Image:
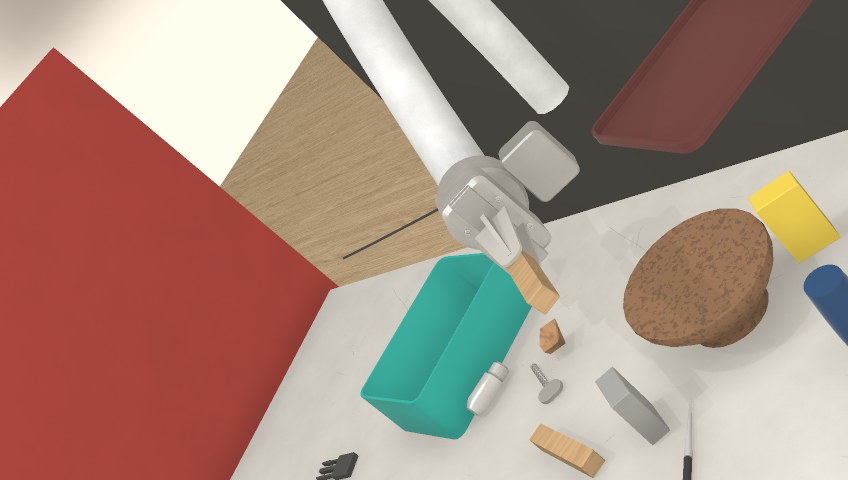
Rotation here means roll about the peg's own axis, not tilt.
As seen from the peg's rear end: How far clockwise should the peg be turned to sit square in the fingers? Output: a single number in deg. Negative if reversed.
-6
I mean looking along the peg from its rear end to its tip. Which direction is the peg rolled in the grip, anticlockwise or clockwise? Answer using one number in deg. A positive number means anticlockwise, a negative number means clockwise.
-6
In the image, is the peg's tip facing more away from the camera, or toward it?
Toward
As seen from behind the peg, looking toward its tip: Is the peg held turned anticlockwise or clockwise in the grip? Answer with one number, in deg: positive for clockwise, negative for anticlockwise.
6
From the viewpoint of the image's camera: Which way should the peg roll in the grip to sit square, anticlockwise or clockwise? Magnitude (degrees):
Clockwise, 6°
